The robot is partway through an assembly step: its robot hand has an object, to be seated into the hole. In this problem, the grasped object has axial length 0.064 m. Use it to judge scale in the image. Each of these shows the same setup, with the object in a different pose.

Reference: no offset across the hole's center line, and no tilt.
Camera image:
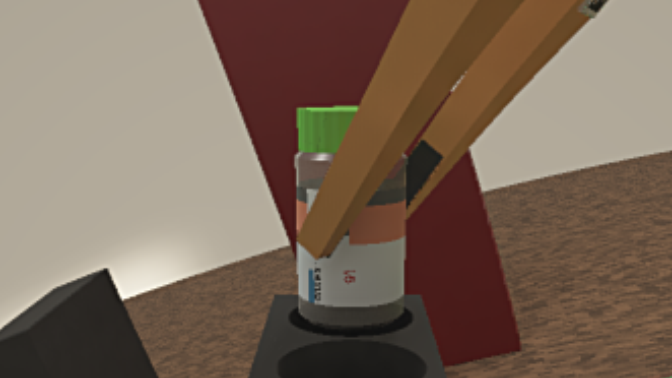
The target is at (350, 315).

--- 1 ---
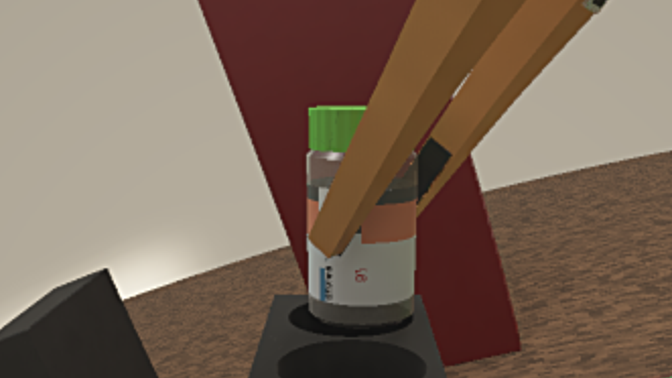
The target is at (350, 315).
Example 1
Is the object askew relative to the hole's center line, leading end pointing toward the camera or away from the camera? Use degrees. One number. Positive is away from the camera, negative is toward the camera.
0
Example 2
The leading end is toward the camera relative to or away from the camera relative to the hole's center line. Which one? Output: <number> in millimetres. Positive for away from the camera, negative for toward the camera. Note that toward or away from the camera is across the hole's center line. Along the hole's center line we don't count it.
0.5
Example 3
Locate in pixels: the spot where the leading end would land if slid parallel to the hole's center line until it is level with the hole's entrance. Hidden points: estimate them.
(361, 315)
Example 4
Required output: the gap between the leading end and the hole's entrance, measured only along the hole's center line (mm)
0.4 mm

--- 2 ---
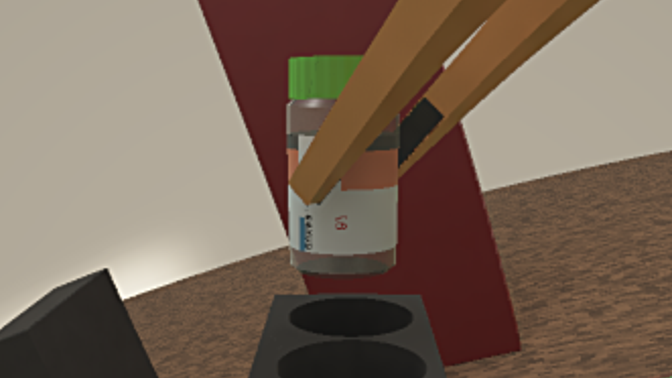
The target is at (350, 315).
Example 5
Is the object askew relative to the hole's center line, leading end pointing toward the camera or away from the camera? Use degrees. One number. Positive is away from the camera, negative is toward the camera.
0
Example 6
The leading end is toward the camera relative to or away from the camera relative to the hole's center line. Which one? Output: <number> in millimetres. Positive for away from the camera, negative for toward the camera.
1.4
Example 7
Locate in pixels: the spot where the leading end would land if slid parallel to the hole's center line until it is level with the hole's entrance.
(343, 314)
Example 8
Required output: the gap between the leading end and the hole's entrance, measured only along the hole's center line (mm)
15.2 mm

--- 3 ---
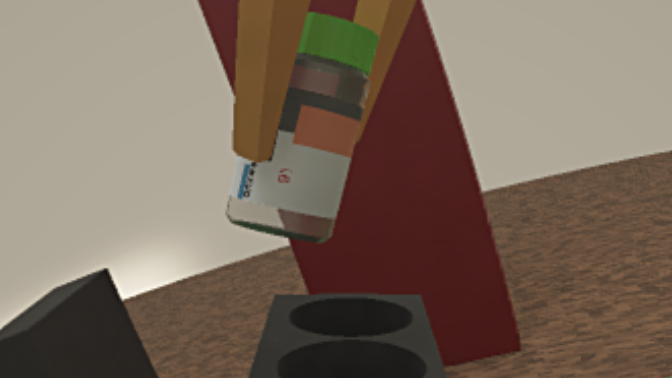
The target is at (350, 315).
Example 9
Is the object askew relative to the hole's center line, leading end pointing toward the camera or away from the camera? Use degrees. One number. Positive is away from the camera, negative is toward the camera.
-7
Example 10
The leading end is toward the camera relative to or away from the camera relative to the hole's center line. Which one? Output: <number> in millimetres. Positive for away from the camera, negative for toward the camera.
-1.4
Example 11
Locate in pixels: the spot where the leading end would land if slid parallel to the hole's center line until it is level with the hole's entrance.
(279, 318)
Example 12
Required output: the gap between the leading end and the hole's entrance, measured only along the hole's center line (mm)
27.6 mm

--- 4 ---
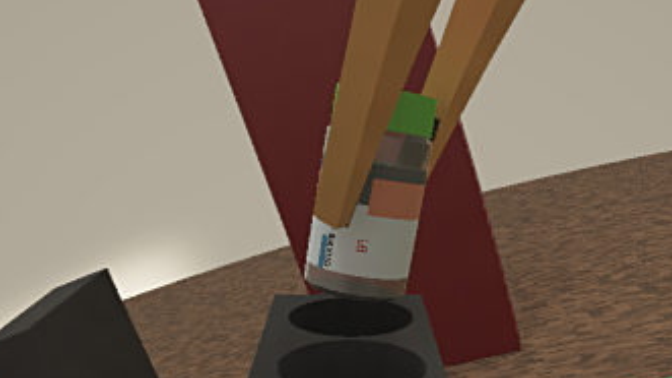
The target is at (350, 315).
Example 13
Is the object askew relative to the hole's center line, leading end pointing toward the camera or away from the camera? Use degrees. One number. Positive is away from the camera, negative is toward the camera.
-4
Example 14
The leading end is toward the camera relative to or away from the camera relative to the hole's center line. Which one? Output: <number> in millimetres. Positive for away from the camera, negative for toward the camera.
7.9
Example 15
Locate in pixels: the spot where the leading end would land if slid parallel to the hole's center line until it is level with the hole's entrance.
(353, 307)
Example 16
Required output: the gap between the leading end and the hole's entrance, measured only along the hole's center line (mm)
6.2 mm

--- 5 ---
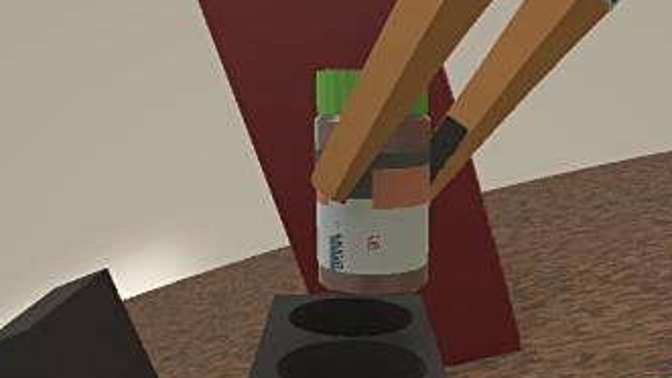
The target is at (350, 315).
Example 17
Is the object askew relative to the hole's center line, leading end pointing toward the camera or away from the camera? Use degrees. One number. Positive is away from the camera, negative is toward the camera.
1
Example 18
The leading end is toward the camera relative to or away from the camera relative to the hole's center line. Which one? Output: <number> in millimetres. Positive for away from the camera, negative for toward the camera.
-4.7
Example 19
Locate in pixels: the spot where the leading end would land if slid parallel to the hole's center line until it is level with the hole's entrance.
(372, 320)
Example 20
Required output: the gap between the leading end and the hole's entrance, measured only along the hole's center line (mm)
11.6 mm

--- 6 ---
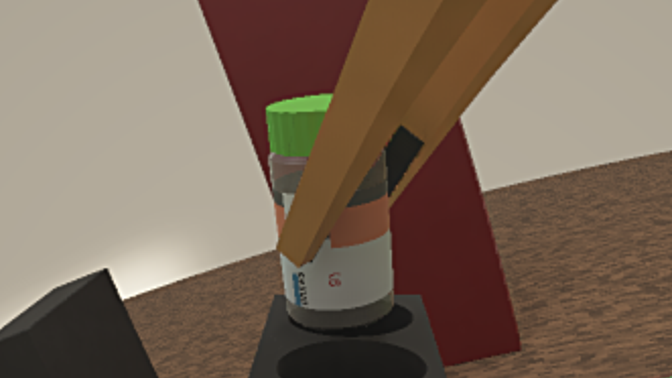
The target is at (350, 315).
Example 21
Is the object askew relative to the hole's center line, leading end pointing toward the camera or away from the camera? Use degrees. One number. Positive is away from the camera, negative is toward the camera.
7
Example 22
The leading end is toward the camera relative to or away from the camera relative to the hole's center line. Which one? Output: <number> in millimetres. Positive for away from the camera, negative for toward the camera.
-4.2
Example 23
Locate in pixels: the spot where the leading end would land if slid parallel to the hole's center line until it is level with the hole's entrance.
(341, 319)
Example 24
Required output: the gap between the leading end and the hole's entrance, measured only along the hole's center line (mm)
3.1 mm

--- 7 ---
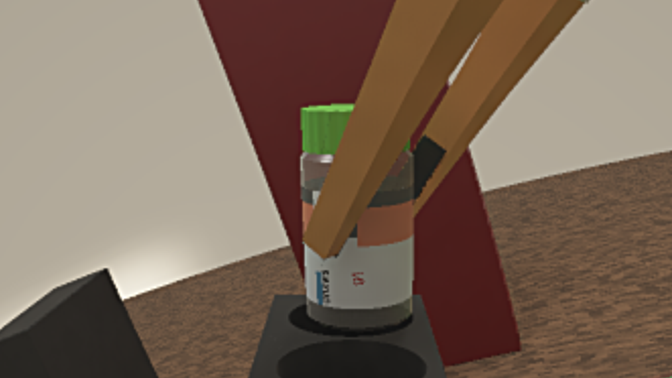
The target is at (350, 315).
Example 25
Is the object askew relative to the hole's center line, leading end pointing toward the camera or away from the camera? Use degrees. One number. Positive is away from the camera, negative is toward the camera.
2
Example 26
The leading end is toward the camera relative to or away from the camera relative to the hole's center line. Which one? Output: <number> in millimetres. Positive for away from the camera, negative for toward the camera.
-1.6
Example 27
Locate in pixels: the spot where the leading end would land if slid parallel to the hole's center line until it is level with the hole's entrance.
(359, 317)
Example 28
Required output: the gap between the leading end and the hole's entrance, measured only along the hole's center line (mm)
0.7 mm
